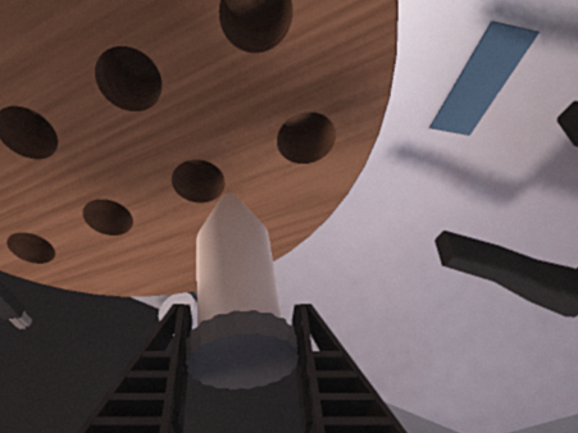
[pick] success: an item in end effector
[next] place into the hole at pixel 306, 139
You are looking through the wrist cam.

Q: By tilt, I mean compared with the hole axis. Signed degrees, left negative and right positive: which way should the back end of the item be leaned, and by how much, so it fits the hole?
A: -4.3°
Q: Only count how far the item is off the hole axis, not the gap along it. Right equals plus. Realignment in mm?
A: 29.2 mm
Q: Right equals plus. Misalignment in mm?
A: -29.2 mm
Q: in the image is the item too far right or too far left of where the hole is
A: too far left
